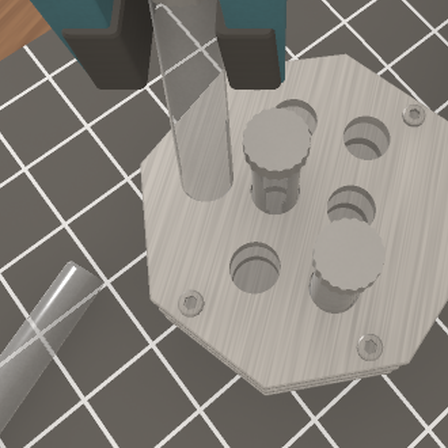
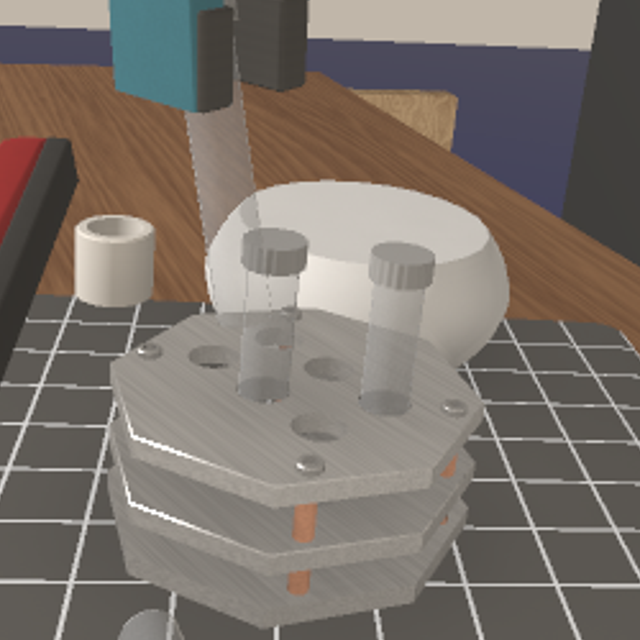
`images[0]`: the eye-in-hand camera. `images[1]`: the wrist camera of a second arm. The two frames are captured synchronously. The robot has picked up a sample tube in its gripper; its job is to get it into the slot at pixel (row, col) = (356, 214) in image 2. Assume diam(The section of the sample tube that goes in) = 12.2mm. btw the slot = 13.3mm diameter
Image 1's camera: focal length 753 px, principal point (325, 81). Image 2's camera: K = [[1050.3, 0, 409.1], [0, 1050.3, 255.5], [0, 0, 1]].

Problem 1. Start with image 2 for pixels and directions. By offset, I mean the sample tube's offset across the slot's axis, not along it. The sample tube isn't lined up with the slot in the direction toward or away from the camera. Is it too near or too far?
Too near
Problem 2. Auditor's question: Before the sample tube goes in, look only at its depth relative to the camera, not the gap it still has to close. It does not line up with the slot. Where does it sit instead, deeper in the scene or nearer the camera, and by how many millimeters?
Nearer the camera, 32.7 mm
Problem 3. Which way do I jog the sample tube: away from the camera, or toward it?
away
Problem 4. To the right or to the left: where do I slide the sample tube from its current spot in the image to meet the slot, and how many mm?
To the left, 6.8 mm
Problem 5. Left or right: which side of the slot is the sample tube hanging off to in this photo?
right
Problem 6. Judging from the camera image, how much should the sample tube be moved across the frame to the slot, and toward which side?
6.8 mm toward the left
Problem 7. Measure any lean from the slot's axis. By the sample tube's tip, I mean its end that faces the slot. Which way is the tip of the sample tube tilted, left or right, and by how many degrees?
Right, 12 degrees
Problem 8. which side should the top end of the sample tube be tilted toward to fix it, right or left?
right
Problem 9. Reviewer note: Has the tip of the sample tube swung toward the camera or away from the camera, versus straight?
The tip has swung 9° toward the camera.
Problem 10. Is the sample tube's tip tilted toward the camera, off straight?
Yes.
